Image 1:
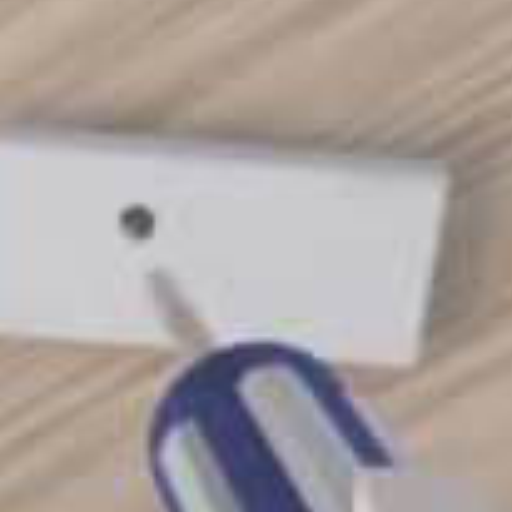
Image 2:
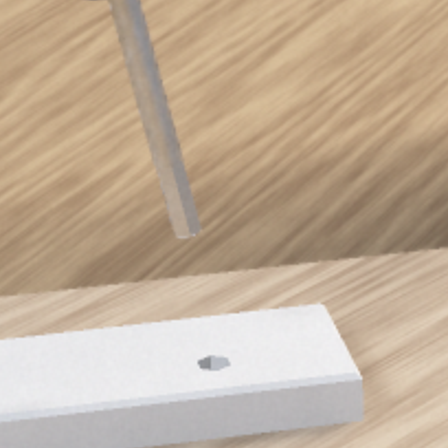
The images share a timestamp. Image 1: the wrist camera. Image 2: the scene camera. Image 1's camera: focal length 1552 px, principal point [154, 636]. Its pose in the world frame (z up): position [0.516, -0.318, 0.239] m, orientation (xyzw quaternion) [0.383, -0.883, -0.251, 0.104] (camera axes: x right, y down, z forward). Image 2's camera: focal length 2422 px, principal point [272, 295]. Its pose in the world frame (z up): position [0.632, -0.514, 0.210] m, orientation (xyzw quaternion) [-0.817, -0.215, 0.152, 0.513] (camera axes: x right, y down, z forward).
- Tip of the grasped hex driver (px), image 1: [159, 282]
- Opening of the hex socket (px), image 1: [137, 223]
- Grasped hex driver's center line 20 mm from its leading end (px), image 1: [203, 359]
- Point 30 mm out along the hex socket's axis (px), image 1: [132, 318]
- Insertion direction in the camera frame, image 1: [0.01, -0.52, 0.85]
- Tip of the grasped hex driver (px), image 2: [188, 232]
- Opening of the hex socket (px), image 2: [213, 363]
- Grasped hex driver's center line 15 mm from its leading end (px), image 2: [158, 124]
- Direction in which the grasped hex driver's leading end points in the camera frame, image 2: [0.23, 0.86, 0.45]
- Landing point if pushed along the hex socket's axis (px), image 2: [194, 364]
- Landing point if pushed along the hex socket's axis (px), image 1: [160, 228]

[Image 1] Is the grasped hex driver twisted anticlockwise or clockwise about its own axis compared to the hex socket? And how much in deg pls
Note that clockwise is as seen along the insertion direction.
Hard to tell from this view: somewhere between 21.0 degrees clockwise and 14.0 degrees anticlockwise. I'd look again from closer, or from another side.

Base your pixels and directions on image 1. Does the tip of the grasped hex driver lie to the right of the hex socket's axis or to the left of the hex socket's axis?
Right

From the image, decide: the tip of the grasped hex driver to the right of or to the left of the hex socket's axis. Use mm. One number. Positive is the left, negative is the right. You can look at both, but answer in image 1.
-2.5

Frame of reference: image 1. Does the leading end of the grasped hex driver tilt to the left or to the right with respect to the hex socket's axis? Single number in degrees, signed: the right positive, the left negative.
-11.8

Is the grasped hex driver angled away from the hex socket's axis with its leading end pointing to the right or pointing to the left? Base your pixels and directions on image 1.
Left

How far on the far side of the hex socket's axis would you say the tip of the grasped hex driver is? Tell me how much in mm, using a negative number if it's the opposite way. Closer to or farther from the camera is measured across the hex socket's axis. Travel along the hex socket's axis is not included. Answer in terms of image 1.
0.4
